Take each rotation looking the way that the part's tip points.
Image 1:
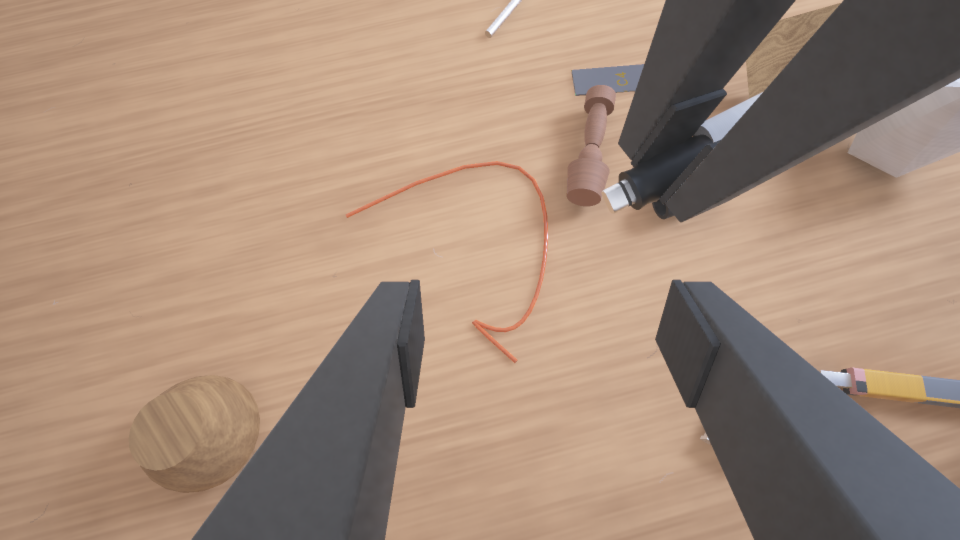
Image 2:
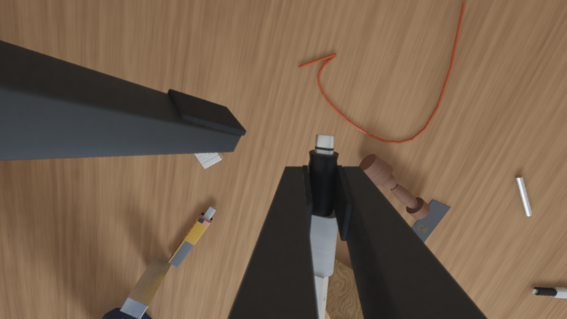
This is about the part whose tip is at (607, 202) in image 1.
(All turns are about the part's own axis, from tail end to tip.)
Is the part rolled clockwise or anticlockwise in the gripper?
anticlockwise
